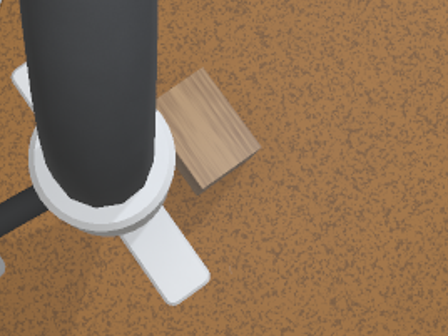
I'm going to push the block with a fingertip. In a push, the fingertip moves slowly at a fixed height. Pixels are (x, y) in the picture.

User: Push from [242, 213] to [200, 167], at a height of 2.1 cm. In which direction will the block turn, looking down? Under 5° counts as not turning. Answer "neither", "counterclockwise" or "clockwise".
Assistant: clockwise
